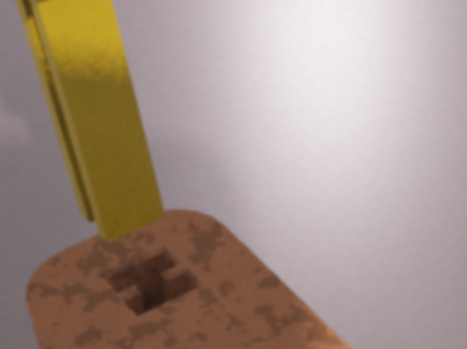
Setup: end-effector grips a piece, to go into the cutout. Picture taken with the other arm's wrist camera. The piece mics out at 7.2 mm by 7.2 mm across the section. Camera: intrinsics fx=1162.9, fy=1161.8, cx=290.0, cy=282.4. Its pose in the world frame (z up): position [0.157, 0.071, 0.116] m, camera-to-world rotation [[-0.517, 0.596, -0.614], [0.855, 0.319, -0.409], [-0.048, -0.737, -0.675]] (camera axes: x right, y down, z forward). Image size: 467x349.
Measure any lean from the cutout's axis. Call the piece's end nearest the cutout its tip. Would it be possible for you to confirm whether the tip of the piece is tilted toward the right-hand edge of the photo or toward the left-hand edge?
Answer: It is tilted toward the right-hand edge.
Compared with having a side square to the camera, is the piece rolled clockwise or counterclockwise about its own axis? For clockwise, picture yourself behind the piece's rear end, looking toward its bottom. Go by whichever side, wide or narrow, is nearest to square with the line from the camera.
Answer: Counterclockwise
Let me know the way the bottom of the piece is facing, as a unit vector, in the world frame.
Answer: [0.00, 0.09, -1.00]
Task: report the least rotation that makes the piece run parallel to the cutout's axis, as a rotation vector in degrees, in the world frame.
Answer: [-5, 0, 0]
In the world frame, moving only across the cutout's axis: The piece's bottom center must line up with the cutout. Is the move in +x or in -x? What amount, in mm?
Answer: 1.5 mm -x
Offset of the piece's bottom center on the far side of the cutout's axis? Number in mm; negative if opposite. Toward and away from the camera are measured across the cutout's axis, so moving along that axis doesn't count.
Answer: -0.4
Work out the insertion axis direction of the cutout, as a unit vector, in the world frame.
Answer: [0.00, 0.00, -1.00]
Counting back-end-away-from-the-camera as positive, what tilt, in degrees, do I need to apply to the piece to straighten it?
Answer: -3.6 degrees
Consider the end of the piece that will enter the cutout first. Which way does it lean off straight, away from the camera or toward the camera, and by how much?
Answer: Toward the camera, 3.6°
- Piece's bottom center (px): (123, 217)
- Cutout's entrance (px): (150, 280)
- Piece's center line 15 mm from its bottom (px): (91, 103)
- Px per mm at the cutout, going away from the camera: 5.6
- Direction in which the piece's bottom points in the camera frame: [0.13, 0.76, 0.63]
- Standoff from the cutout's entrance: 10.4 mm
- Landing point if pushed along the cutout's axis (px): (136, 285)
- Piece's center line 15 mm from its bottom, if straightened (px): (102, 106)
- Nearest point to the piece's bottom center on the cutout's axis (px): (138, 213)
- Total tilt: 5.4°
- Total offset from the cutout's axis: 1.8 mm
